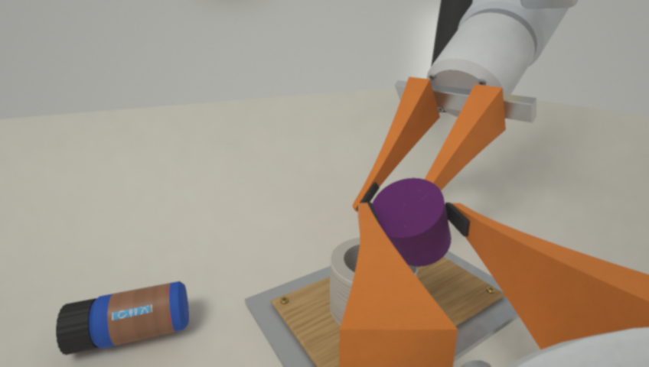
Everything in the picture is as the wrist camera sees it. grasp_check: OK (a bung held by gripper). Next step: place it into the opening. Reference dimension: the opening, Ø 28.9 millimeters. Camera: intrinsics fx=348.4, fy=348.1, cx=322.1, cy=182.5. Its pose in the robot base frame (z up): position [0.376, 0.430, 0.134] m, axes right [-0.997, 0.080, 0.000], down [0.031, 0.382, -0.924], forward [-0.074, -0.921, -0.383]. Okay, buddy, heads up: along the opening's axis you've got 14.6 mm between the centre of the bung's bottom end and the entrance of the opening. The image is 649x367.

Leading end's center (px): (420, 239)
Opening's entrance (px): (373, 259)
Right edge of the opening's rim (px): (403, 263)
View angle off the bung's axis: 34°
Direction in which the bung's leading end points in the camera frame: [0.41, 0.64, 0.65]
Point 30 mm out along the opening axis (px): (377, 203)
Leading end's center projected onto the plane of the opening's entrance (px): (416, 266)
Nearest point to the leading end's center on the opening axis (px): (375, 233)
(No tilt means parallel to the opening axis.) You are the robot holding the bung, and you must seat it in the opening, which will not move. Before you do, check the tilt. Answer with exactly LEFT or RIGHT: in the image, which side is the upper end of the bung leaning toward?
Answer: LEFT
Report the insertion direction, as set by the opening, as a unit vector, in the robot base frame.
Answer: [0.00, 0.00, -1.00]
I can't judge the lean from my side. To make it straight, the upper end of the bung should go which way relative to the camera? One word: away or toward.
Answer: away
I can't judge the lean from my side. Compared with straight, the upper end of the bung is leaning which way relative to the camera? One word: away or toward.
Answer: toward
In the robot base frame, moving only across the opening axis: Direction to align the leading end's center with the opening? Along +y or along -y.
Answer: -y
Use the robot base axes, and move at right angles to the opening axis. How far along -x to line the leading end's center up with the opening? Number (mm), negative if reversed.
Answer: -19.1
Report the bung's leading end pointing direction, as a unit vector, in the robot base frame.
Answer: [-0.44, -0.32, -0.84]
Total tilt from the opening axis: 33°
